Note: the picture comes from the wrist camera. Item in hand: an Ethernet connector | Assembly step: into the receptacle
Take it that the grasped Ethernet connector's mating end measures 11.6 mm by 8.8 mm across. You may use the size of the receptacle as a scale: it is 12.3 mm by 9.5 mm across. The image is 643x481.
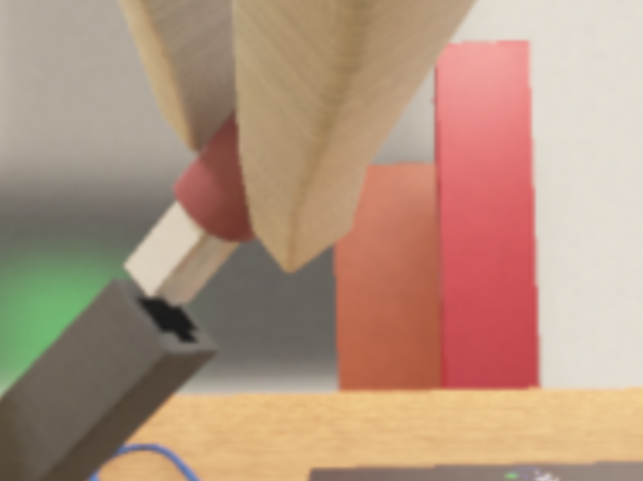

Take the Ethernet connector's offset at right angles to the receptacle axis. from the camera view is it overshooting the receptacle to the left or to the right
to the left

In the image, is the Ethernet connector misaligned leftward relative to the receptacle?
Yes

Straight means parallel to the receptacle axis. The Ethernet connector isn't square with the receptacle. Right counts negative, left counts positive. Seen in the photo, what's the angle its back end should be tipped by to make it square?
-3.3°

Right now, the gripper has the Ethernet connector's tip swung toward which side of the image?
Right

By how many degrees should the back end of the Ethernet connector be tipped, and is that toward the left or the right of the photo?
3.3°, toward the right.

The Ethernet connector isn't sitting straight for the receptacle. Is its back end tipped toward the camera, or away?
Toward

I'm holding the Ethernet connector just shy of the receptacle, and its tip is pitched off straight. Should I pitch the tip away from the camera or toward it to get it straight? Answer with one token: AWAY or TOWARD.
TOWARD

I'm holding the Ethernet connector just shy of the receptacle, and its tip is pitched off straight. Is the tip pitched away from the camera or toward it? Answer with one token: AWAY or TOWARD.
AWAY
